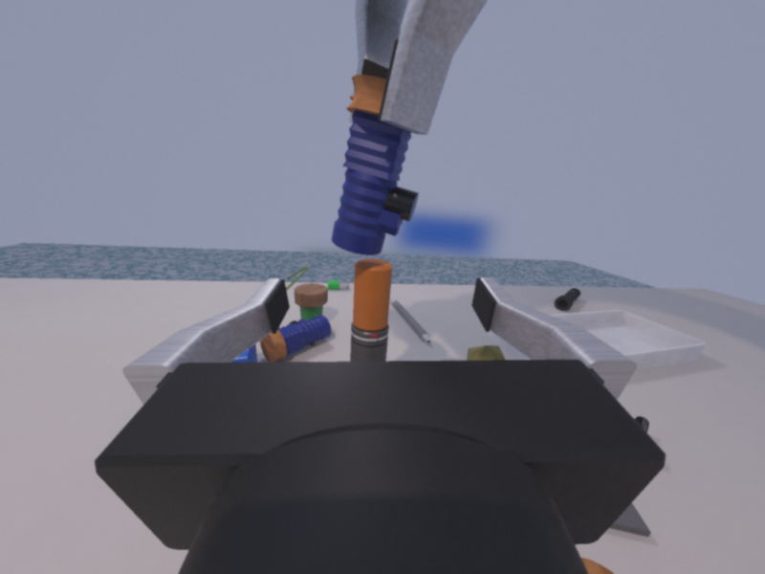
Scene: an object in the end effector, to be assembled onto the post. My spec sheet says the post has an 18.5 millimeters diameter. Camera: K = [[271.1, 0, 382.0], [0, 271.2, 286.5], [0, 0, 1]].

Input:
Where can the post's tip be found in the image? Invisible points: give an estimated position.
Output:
(373, 262)
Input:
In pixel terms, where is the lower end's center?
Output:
(356, 245)
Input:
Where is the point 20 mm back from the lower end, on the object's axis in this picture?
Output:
(366, 202)
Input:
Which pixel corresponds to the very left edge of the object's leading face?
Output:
(331, 239)
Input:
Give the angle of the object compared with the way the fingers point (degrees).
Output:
0
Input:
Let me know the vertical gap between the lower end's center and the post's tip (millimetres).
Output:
8.3
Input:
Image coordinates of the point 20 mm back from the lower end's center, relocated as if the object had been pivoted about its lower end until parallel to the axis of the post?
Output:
(358, 200)
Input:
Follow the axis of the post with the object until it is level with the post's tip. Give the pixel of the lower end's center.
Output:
(356, 262)
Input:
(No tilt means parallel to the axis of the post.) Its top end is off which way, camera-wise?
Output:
Toward the camera.
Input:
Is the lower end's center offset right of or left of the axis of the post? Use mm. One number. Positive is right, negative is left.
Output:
-8.5
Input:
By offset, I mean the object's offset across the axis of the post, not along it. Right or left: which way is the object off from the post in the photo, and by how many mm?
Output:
Left, 8.5 mm
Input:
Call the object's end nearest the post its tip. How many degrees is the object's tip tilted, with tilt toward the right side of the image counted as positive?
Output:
-11°
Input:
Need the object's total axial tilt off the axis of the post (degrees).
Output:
12
